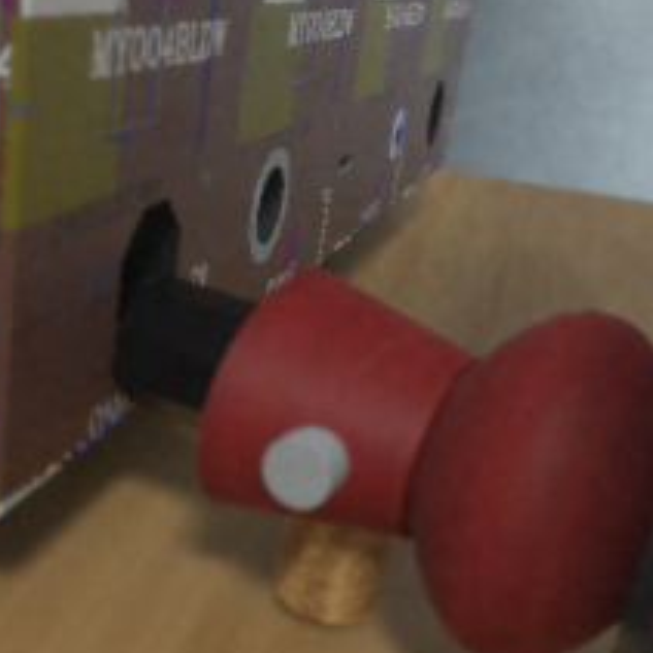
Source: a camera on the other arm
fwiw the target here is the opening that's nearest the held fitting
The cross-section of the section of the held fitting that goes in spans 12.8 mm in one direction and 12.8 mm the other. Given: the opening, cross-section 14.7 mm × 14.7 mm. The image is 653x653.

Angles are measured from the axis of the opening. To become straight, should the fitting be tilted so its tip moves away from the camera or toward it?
It should be tilted so its tip moves toward the camera.
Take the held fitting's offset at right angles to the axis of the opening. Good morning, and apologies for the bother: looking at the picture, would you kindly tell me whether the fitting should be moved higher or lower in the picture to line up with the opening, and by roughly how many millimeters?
Higher, by 6.6 mm
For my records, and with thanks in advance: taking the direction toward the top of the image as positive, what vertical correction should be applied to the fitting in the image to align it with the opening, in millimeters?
+6.6 mm
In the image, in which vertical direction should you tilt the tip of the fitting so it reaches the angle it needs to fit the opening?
Down
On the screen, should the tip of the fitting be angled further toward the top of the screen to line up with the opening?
No
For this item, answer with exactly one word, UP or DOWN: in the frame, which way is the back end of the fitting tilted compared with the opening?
DOWN
